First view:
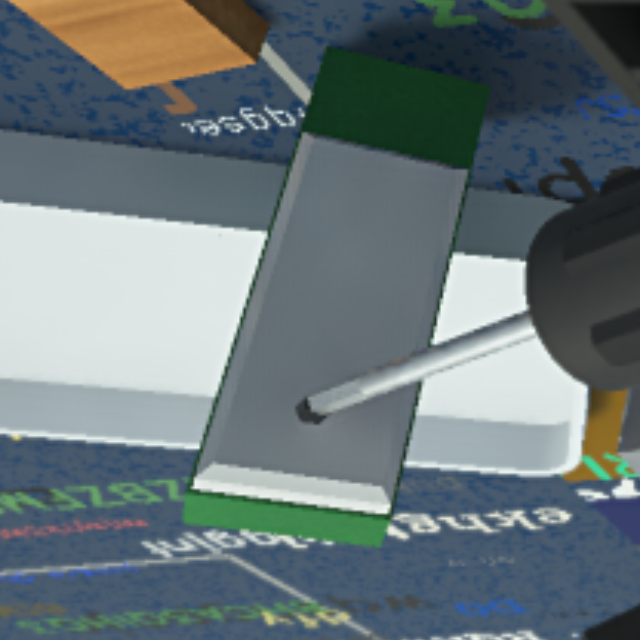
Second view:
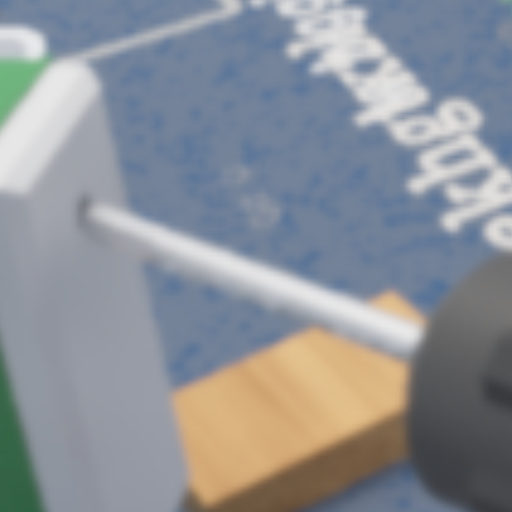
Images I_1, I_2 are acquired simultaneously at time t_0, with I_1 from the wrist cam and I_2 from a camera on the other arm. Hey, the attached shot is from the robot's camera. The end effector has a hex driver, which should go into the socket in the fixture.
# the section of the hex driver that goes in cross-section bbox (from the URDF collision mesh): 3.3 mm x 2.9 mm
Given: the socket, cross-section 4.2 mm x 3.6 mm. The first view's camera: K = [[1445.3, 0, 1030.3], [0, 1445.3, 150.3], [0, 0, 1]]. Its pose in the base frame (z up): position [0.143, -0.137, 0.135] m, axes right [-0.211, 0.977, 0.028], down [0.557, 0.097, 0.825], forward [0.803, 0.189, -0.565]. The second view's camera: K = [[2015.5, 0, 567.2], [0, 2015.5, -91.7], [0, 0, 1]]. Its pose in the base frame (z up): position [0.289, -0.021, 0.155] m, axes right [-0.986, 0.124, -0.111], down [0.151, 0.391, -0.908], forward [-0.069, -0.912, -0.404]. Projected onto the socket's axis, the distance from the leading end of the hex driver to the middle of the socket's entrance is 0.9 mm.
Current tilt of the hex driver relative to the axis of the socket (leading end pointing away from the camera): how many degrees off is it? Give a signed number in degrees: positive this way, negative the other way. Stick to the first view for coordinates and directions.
+2

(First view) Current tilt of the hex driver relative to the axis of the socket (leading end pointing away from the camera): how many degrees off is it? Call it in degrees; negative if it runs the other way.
+2

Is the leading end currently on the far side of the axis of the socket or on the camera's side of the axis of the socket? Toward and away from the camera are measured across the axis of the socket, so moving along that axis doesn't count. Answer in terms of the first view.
Far side

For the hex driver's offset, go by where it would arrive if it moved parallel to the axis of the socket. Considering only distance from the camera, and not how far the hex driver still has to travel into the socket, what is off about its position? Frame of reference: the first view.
It is too far from the camera

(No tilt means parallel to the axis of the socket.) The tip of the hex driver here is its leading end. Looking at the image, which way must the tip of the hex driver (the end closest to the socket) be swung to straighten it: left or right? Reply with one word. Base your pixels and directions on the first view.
right

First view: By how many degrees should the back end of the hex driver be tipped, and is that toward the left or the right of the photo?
30°, toward the left.

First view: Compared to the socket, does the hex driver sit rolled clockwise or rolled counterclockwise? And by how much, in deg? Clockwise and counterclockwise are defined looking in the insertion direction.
Can't tell exactly from this view: probably between 25° clockwise and 3° counterclockwise. I'd look again from closer, or from another side.

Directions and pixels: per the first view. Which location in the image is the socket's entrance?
(313, 409)

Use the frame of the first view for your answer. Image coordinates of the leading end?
(318, 402)

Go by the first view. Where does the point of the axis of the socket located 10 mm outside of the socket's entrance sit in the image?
(321, 377)

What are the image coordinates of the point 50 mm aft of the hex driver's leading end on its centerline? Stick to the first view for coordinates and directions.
(604, 296)

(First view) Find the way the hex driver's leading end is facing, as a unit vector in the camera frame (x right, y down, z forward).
[-0.84, 0.31, 0.44]

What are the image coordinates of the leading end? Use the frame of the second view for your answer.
(93, 221)

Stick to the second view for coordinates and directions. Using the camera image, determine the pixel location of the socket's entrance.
(85, 213)

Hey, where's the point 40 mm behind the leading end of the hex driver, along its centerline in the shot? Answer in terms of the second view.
(407, 342)

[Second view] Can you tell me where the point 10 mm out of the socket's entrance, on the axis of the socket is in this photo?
(186, 211)

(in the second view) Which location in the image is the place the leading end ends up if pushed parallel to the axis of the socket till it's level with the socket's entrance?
(84, 221)

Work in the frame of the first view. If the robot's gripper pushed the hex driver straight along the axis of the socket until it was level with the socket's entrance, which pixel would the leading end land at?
(318, 405)

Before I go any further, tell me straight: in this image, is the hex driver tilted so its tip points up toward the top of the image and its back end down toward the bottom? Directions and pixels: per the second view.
Yes

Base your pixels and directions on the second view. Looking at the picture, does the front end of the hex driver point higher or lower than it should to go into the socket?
higher
